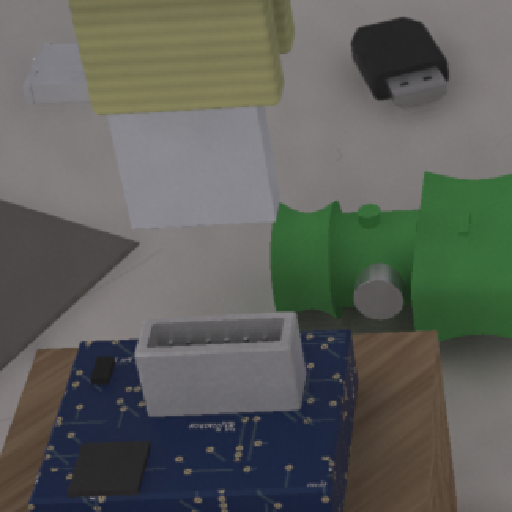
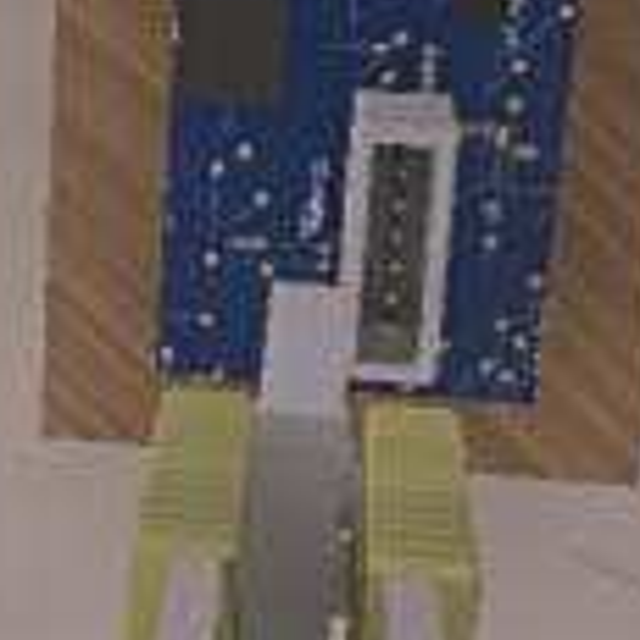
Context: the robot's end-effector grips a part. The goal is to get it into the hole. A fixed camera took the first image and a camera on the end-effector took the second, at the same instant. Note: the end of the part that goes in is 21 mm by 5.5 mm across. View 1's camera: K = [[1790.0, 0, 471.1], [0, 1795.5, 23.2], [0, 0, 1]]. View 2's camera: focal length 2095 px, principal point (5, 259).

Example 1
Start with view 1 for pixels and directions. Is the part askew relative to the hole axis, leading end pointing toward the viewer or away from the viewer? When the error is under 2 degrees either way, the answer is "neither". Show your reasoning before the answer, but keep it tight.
Leading end at (206, 215)
10 mm back along its center line: (195, 158)
If it were straight, that would be at (195, 158)
The difference has a component of 0.0 px away from the viewer
At about 3.84 px/mm, that's 0.0 / 3.84 = 0.0 mm
Its tail end leans asin(0.0 / 10) = 0° that way
Answer: neither
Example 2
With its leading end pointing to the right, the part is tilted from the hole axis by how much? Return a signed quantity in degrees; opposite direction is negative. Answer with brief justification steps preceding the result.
Leading end at (206, 215)
10 mm back along its center line: (195, 158)
If it were straight, that would be at (195, 158)
The difference has a component of 0.0 px to the right
At about 7.09 px/mm, that's 0.0 / 7.09 = 0.0 mm
Its tail end leans asin(0.0 / 10) = 0° that way
Answer: 0
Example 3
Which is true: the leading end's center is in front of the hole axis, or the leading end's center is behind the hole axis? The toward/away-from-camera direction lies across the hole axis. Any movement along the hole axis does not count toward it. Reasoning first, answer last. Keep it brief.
View 1: leading end at (206, 215), hole at (215, 332)
View 2: leading end at (298, 407), hole at (395, 257)
Let g be the gap along the axis, d the offset away from view 1's camera, and s the offset to the right in view 1
s ≈ 2.0 mm
In view 1 it looks 16.7 mm out along the axis: 0.78 g + 0.62 d = 16.7
In view 2 it looks -8.3 mm across the axis (right is positive): 0.99 d + 0.12 s = -8.3
Solving: g = 28.3 mm, d = -8.6 mm
Answer: in front
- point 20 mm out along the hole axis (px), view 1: (195, 230)
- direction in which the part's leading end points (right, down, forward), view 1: [0.08, 0.86, 0.50]
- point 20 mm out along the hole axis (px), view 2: (400, 331)
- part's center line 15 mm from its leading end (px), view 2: (294, 484)
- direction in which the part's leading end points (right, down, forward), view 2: [0.15, -0.31, 0.94]
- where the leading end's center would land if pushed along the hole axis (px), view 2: (305, 294)
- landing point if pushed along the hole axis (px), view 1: (235, 364)
